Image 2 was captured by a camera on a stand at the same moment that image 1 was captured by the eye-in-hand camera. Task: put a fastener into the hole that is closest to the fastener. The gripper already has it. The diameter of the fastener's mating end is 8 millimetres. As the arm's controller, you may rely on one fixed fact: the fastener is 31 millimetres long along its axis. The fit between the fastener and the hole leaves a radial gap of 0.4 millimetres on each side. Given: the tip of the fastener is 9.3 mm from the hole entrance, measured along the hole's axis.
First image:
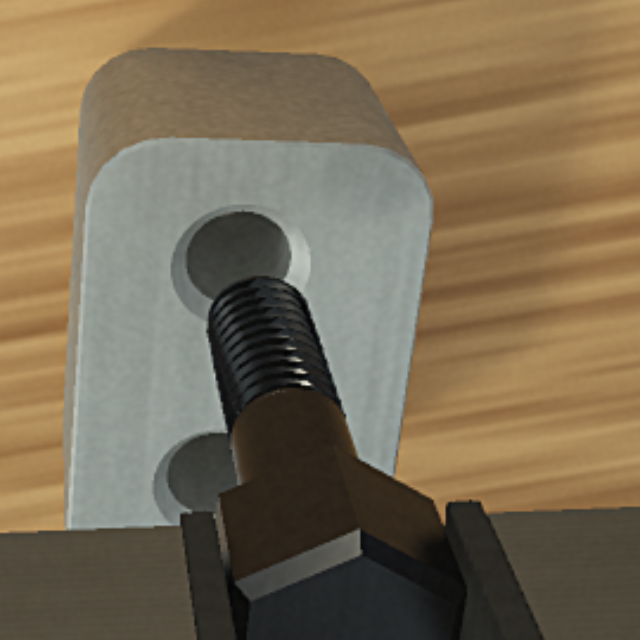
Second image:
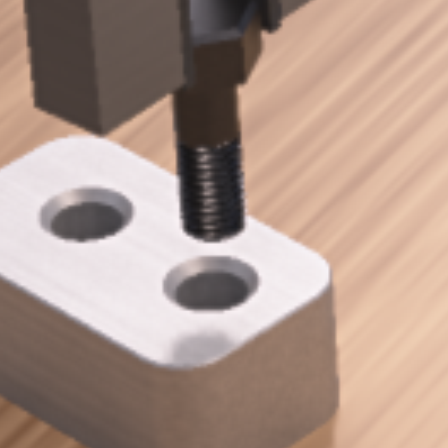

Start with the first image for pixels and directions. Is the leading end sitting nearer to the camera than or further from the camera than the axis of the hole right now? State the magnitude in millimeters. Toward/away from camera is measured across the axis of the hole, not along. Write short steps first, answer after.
The first image: leading end at [257, 318], hole at [240, 267]
The second image: leading end at [214, 224], hole at [211, 283]
Let g be the gap along the axis, d the offset away from the first image's camera, and s the offset to the right in the first image
s ≈ 0.2 mm
In the first image it looks 4.0 mm out along the axis: 0.53 g + 0.85 d = 4.0
In the second image it looks 7.1 mm out along the axis: 0.8 g + 0.3 d - 0.51 s = 7.1
Solving: g = 9.4 mm, d = -1.2 mm
Final answer: nearer, 1.2 mm
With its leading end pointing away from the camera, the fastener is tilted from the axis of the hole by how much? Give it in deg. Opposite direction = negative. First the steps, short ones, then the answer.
Leading end at [257, 318]
20 mm back along its center line: [307, 504]
If it were straight, that would be at [307, 504]
The difference has a component of 0.0 px further from the camera
At about 13.42 px/mm, that's 0.0 / 13.42 = 0.0 mm
Its back end leans asin(0.0 / 20) = 0° that way
Final answer: 0
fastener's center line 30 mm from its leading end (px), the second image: [198, 16]
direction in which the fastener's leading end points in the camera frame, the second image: [-0.05, 0.80, 0.59]
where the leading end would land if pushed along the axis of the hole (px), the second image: [218, 286]
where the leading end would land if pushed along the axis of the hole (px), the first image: [239, 254]
